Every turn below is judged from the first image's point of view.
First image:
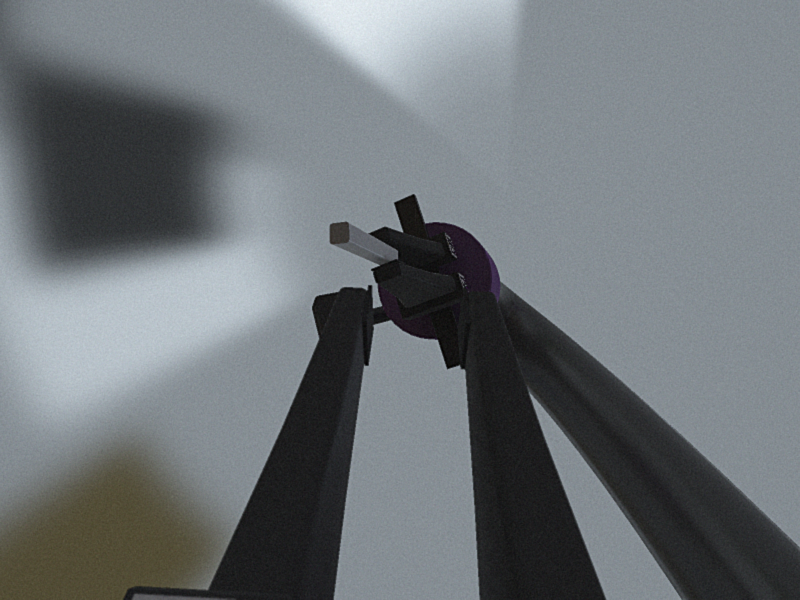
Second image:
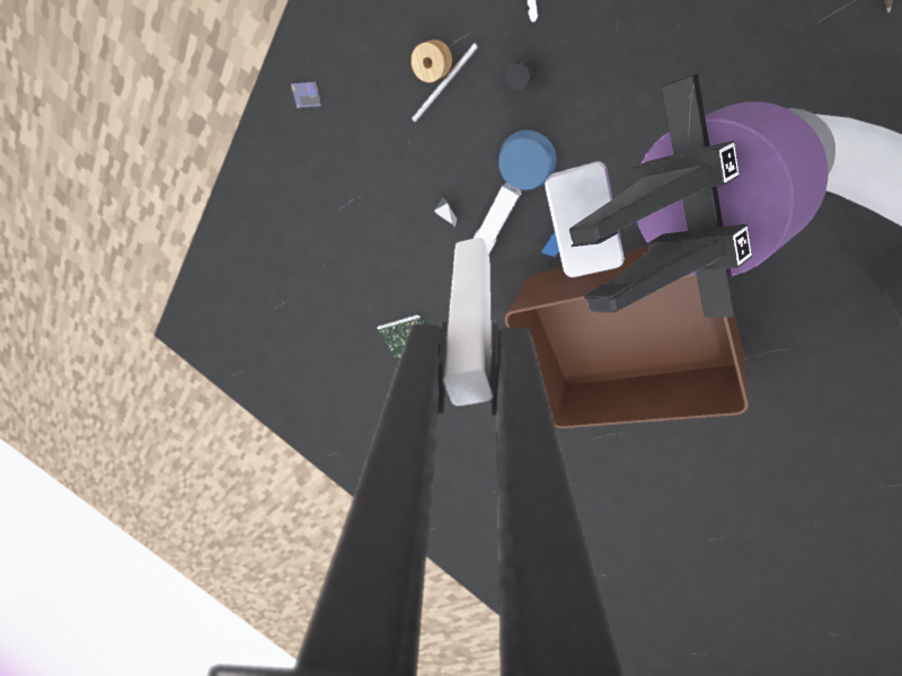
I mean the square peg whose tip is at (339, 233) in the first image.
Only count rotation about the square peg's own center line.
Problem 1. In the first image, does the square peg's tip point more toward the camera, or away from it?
Toward
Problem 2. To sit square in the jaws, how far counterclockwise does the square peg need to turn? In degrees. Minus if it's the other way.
+16
